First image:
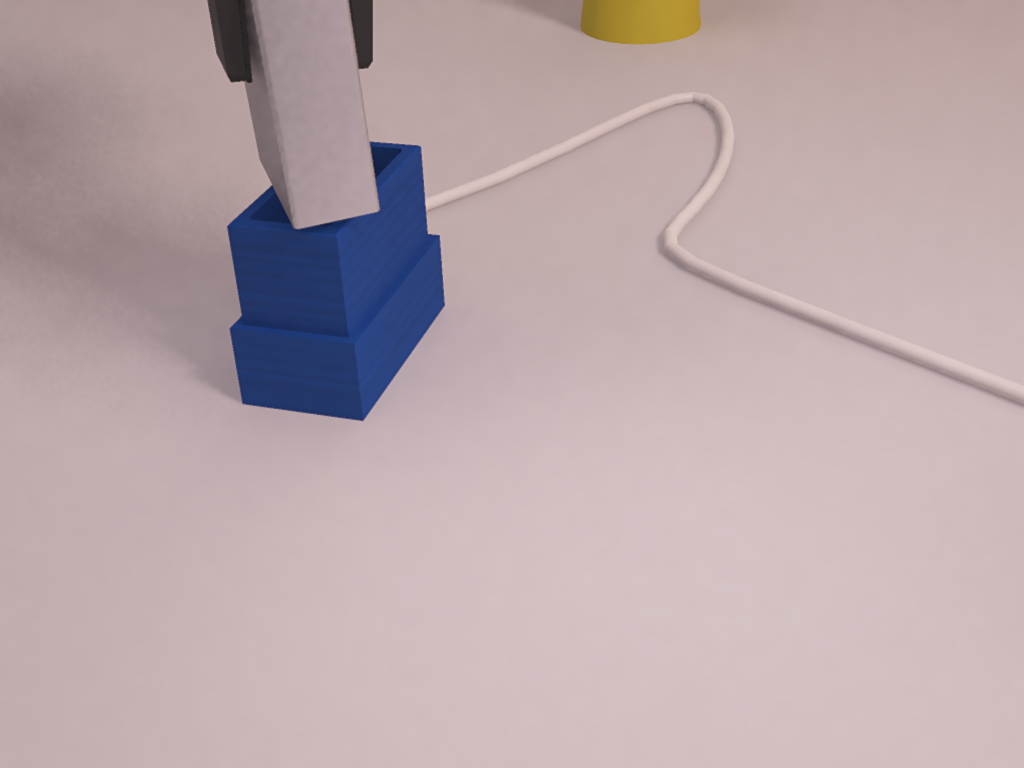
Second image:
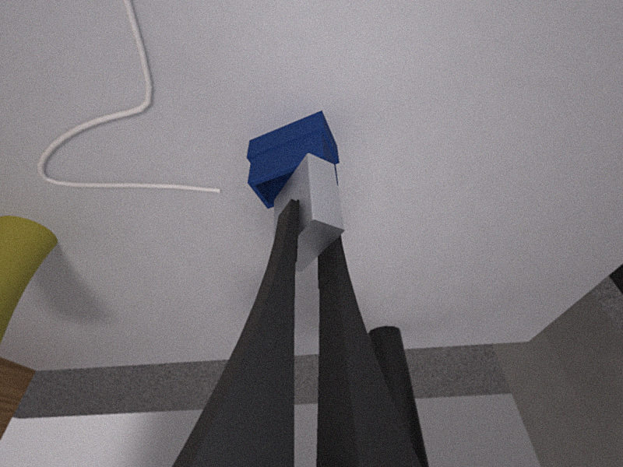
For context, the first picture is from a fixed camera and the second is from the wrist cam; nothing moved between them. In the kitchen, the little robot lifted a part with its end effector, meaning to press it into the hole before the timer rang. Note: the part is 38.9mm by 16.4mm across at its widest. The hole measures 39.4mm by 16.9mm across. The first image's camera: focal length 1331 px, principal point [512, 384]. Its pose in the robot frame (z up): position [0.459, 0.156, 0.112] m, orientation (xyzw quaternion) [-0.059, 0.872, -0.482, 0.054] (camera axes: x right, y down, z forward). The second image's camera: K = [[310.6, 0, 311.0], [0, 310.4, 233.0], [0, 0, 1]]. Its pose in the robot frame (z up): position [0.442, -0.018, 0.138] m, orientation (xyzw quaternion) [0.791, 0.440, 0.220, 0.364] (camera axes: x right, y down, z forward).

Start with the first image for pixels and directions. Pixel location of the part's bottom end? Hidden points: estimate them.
[316, 182]
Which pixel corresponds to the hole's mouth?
[329, 182]
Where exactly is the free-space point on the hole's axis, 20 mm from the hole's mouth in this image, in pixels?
[317, 85]
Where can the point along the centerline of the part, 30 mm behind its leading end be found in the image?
[290, 32]
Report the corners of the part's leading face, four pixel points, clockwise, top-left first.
[258, 157], [335, 141], [381, 210], [294, 229]
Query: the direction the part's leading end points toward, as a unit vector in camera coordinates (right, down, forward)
[0.08, 0.84, 0.53]
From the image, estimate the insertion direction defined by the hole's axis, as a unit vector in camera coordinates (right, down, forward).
[0.04, 0.85, 0.53]
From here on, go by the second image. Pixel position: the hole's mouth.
[293, 184]
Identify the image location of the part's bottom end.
[302, 184]
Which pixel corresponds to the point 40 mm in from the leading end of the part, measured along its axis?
[306, 243]
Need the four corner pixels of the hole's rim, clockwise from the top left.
[254, 185], [320, 161], [331, 183], [269, 205]
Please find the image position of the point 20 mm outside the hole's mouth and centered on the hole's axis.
[292, 210]
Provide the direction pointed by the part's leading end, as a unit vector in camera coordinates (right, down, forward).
[-0.06, -0.79, 0.61]
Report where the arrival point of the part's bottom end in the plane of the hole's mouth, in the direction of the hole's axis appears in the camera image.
[302, 181]
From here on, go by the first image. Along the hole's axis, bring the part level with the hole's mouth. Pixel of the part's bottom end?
[317, 193]
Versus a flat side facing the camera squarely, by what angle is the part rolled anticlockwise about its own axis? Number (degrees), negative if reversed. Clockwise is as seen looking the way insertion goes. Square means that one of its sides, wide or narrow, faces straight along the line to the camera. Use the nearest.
+8.0
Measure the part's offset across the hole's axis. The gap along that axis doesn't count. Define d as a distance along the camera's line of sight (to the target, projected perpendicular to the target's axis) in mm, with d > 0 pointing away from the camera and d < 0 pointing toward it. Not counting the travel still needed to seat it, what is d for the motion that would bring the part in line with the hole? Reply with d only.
5
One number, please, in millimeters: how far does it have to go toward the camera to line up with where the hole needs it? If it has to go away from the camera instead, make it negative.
-5 mm
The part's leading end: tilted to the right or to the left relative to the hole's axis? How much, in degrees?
Right, 2.7 deg
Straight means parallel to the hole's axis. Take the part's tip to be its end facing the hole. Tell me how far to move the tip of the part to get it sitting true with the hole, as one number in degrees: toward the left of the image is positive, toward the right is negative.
2.7°
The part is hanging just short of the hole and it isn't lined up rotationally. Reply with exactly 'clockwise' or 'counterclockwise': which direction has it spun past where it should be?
counterclockwise
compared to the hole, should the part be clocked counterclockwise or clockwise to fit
clockwise
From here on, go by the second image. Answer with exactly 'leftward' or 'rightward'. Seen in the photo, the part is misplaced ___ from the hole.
rightward
